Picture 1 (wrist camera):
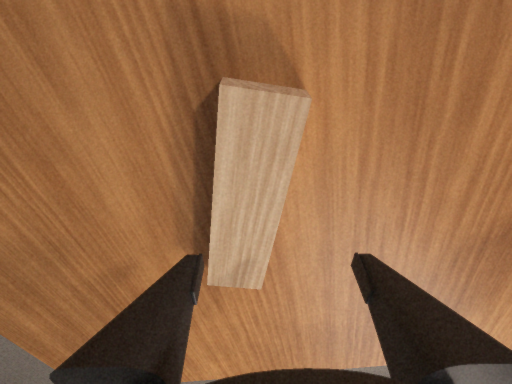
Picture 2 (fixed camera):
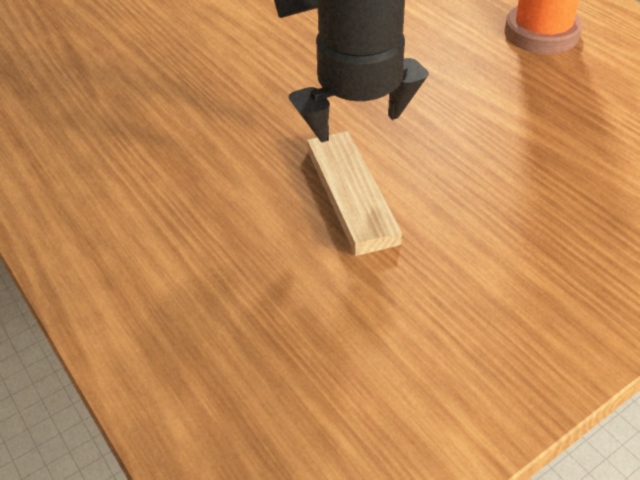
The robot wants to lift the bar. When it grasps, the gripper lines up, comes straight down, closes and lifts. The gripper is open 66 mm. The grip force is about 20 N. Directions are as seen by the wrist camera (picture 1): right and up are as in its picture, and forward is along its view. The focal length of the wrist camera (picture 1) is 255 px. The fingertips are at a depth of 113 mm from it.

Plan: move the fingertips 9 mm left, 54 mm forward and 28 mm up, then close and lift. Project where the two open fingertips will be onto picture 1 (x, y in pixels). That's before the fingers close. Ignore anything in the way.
[206, 195] and [307, 194]

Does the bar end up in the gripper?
Yes

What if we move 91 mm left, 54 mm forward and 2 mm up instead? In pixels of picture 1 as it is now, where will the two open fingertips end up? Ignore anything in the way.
[82, 234] and [183, 234]

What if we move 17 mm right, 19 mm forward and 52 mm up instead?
[243, 150] and [370, 149]

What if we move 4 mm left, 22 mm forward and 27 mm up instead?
[204, 197] and [328, 196]

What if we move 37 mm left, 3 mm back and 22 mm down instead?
[116, 312] and [269, 311]

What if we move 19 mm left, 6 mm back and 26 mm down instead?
[154, 325] and [312, 323]

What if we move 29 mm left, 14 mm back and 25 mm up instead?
[120, 205] and [290, 204]

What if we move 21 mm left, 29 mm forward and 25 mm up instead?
[176, 201] and [294, 200]
